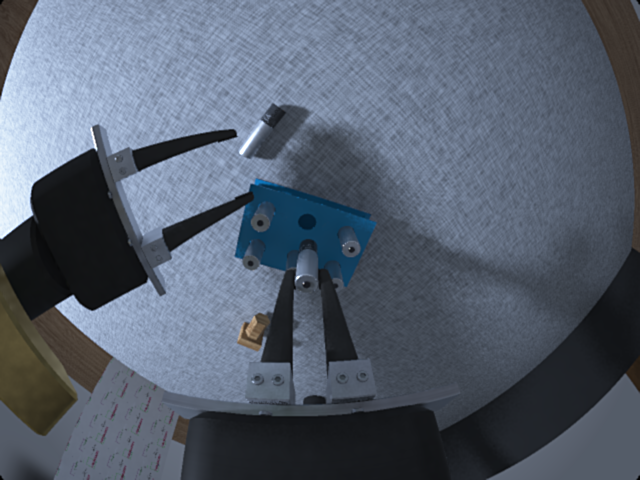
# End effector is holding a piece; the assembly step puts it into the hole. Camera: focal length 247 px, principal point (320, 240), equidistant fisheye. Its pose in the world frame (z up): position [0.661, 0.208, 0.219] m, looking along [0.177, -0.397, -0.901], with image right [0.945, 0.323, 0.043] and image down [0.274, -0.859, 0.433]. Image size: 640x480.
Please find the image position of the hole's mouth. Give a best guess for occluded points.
(307, 222)
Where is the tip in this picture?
(308, 246)
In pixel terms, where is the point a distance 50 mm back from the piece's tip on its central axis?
(306, 284)
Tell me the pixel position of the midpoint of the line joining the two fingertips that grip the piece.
(306, 271)
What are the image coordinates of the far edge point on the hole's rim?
(307, 230)
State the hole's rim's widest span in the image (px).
18 px
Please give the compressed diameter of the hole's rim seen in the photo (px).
17 px
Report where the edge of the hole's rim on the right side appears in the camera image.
(316, 222)
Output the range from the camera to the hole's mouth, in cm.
21.1 cm
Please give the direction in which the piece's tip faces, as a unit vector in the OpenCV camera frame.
[-0.02, -0.43, 0.90]
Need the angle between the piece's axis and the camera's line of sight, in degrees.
27°
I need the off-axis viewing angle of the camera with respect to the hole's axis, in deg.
22°
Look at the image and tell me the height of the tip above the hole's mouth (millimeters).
23.5 mm
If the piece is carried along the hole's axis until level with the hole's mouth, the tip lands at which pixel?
(308, 234)
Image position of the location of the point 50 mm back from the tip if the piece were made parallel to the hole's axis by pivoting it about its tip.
(308, 284)
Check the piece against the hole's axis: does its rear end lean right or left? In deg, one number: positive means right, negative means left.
-1
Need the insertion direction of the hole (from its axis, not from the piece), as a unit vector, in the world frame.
[0.00, 0.00, -1.00]
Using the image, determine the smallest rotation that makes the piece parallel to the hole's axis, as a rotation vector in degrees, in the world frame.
[0, 1, 0]
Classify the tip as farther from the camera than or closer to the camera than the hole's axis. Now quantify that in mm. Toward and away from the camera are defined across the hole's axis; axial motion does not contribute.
Farther, 11.6 mm
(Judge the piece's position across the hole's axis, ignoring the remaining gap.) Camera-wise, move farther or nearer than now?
Nearer
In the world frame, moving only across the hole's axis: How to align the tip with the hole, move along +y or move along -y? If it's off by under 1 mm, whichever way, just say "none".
+y
